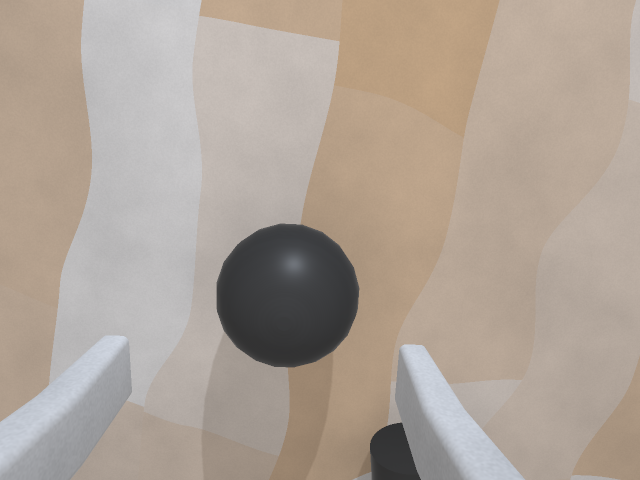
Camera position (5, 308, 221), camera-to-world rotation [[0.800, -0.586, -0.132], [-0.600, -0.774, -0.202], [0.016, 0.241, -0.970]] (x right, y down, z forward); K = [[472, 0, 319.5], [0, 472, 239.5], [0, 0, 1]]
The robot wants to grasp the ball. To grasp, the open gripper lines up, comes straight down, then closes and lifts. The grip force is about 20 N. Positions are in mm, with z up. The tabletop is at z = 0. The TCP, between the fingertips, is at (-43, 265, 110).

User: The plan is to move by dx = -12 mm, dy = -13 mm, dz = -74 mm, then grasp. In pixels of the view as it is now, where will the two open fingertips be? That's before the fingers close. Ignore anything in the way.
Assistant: (197, 316) and (362, 321)

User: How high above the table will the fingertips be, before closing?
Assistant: 37 mm

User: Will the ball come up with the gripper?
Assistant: Yes.
